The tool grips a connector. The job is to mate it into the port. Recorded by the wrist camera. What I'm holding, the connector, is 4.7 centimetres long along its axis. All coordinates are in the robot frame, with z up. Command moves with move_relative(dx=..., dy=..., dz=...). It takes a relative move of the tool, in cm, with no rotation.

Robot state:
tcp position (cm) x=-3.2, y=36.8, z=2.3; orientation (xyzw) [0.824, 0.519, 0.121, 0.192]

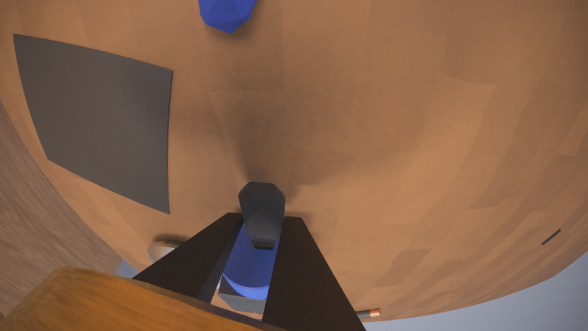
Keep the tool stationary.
move_relative(dx=0.0, dy=0.0, dz=0.0)
